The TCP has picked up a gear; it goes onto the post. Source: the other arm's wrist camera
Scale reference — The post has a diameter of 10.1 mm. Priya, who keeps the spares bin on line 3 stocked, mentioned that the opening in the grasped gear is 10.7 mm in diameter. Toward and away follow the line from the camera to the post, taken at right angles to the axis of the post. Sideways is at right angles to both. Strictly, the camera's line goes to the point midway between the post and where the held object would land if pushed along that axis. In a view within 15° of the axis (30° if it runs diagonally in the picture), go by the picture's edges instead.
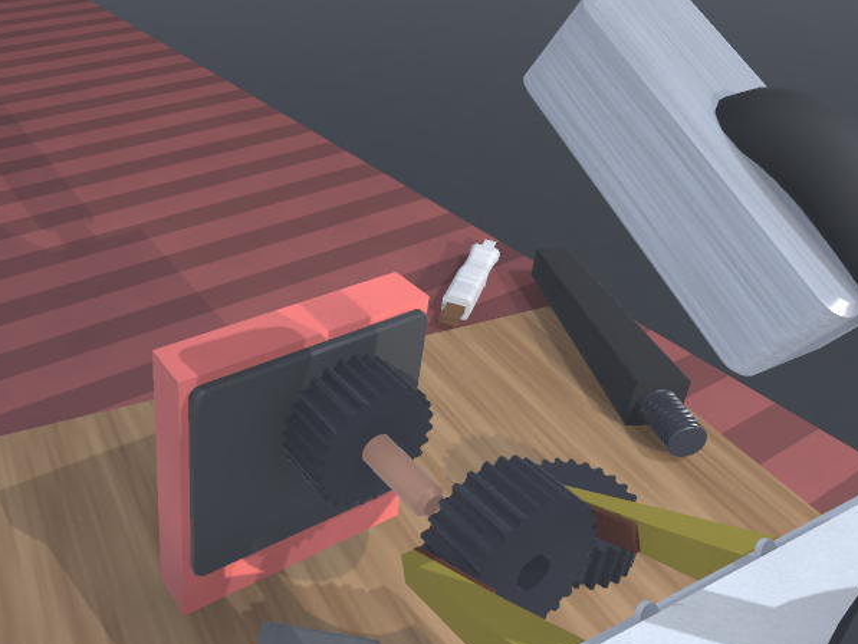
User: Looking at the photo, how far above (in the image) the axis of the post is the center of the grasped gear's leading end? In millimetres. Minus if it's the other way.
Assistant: 5.3
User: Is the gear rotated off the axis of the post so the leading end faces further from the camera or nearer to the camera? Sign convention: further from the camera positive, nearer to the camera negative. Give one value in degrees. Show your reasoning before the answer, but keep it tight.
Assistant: If it were straight, the gear would be seen about 64° from end-on
It's seen about 59° from end-on
Its back end leans 64 - 59 = 5° nearer to the camera, so its leading end points further from the camera
=> 5
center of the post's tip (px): [433, 505]
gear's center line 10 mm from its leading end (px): [509, 550]
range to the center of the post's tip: 25.7 cm
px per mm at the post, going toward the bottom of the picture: 3.7
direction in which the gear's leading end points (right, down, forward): [-0.45, -0.36, 0.81]
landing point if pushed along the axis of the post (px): [446, 490]
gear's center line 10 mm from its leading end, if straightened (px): [510, 552]
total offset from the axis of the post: 5.3 mm
